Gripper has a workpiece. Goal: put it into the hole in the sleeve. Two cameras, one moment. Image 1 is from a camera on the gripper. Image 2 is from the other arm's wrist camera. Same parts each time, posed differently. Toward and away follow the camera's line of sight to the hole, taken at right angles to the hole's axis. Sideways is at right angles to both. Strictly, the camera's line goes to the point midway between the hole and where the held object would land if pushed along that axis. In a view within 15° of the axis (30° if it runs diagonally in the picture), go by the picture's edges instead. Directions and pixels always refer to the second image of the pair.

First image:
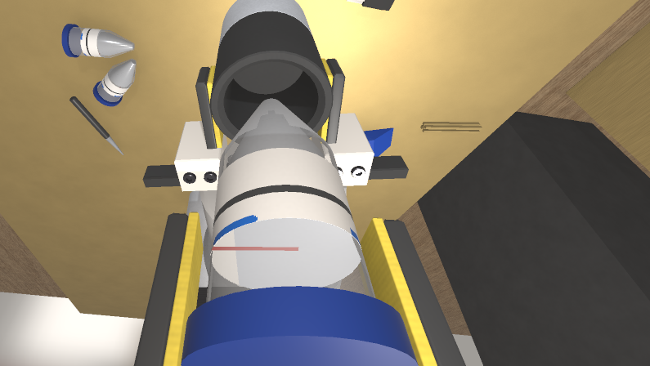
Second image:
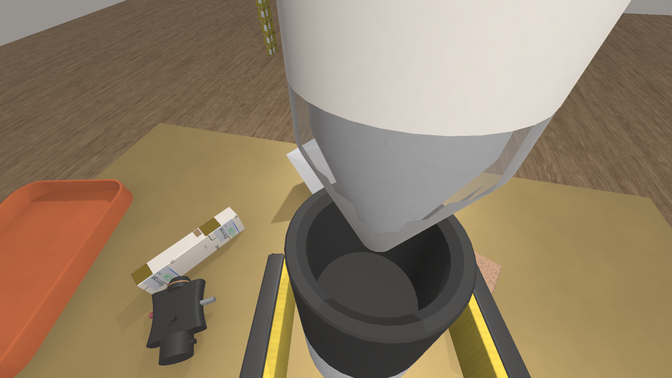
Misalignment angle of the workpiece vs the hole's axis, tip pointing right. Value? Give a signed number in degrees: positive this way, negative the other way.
0.0
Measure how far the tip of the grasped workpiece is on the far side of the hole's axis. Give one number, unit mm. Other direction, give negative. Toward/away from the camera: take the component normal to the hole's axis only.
0.0

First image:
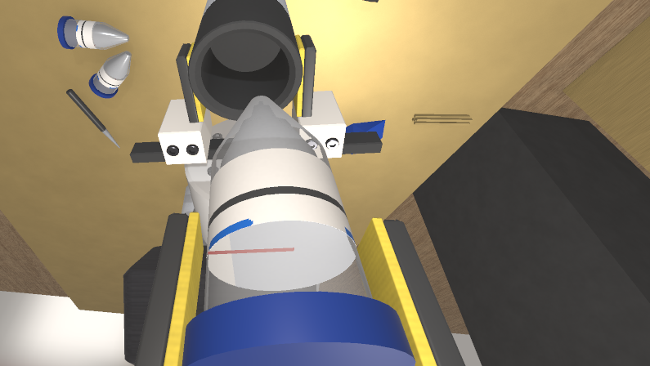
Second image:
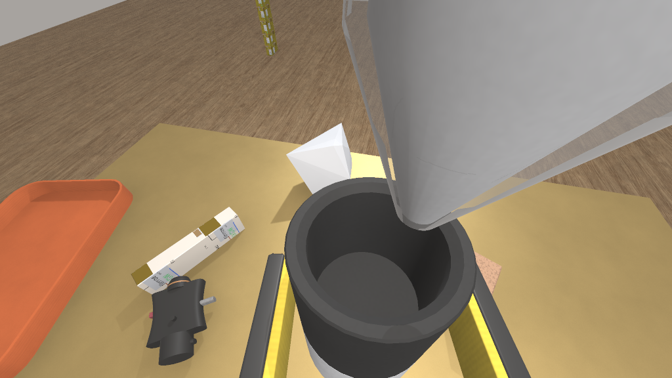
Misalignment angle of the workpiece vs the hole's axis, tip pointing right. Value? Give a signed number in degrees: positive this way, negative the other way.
-3.2
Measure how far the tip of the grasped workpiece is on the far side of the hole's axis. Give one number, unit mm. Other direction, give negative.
-1.2

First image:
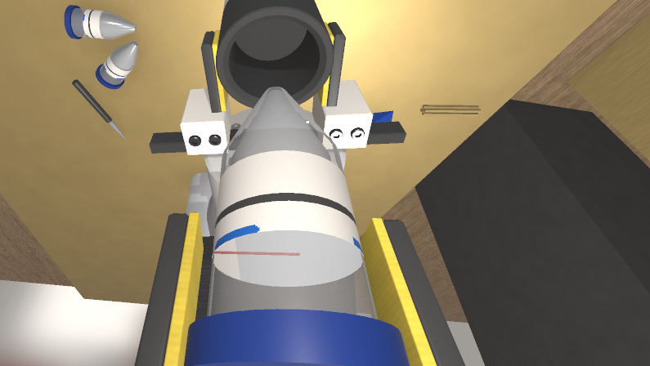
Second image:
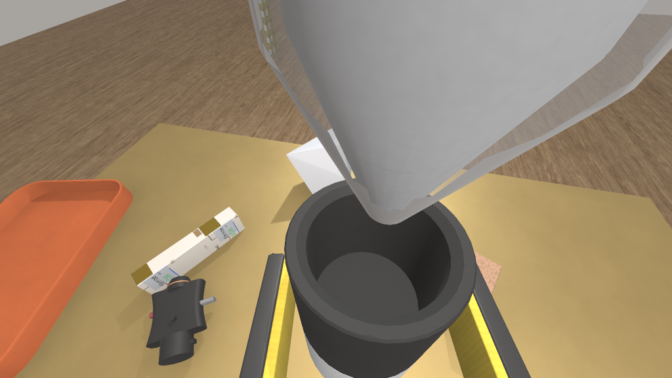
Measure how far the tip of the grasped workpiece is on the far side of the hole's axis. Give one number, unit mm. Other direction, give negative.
-2.7

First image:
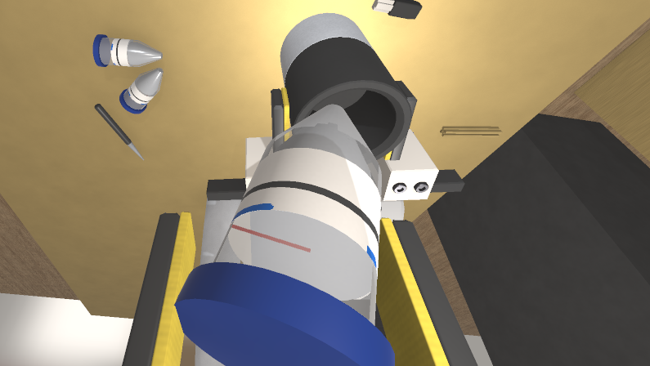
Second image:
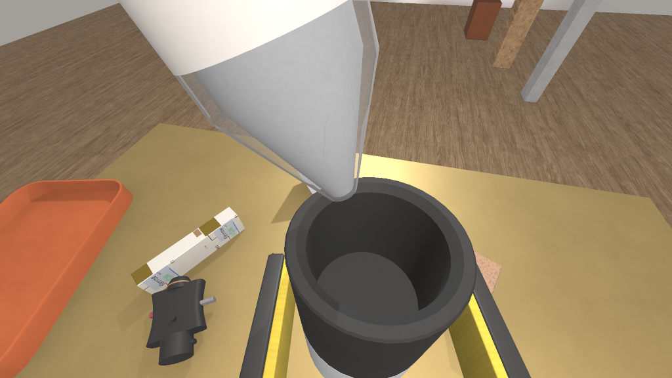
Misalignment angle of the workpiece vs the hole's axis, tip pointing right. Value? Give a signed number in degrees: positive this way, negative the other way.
19.6
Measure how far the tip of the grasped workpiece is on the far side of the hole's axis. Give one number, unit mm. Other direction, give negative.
8.7
